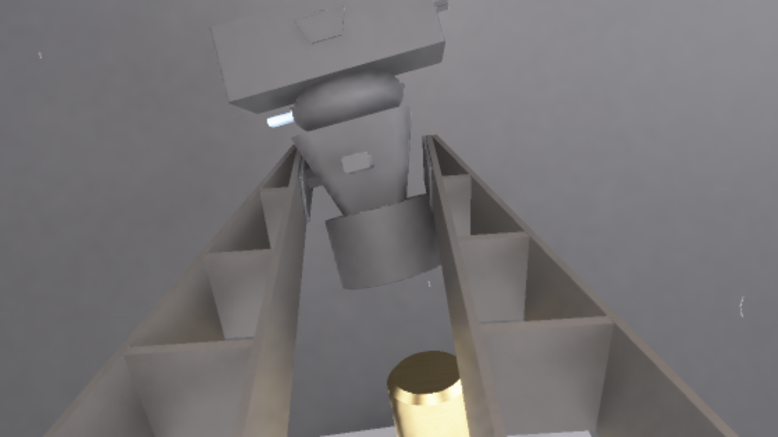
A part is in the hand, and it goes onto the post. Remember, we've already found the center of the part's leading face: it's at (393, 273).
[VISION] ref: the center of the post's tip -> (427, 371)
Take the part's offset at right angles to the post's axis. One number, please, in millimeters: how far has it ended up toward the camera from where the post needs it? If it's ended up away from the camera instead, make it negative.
+3.0 mm

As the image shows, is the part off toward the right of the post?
No

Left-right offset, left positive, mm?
4.5 mm

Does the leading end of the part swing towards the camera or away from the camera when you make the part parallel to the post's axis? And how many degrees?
Away, 17 degrees

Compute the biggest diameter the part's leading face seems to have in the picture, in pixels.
107 px

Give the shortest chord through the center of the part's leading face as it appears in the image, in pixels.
16 px

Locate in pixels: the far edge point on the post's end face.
(423, 351)

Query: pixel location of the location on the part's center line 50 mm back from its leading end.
(346, 97)

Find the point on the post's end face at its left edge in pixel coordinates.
(392, 377)

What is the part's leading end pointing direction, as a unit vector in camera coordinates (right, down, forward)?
[0.26, 0.96, -0.08]

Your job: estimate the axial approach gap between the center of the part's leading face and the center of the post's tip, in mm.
33.0 mm

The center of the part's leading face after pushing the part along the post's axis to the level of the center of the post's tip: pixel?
(413, 380)

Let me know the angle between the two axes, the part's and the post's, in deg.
18 degrees
